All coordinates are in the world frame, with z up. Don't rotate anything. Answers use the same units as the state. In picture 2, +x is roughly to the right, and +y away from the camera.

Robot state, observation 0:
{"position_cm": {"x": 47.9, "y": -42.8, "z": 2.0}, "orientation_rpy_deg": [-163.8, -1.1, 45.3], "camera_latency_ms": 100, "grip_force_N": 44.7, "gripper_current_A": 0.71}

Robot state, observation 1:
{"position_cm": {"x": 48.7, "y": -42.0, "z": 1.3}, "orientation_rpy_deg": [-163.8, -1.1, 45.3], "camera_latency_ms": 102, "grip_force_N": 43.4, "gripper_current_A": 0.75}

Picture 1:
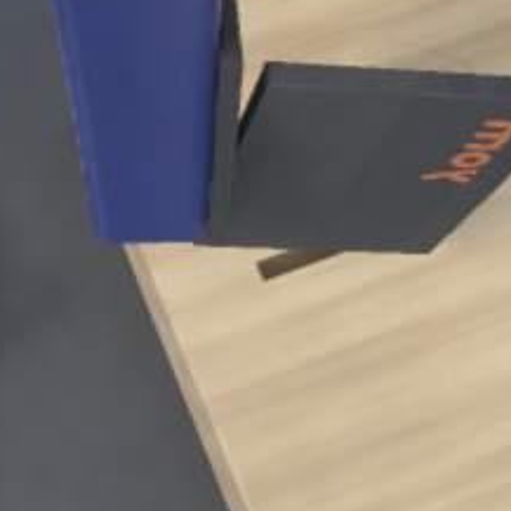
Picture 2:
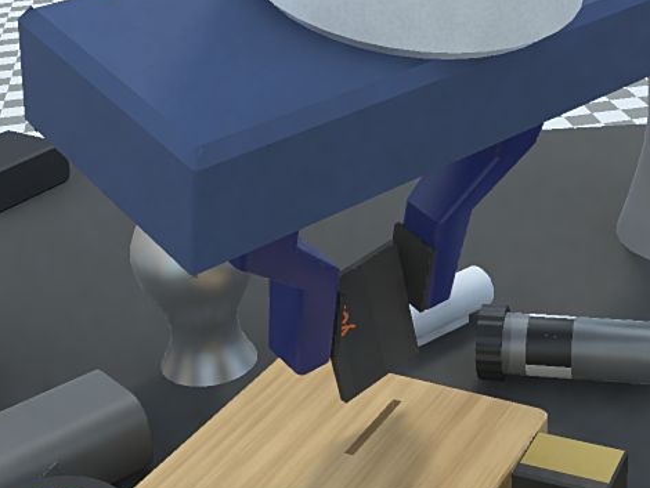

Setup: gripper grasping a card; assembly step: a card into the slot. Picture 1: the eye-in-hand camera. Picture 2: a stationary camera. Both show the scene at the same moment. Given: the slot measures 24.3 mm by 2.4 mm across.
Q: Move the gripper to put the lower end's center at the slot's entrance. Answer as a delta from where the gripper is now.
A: {"x": -0.2, "y": -0.8, "z": -0.9}
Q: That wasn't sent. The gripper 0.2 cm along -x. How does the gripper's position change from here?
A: {"x": -0.2, "y": 0.0, "z": 0.0}
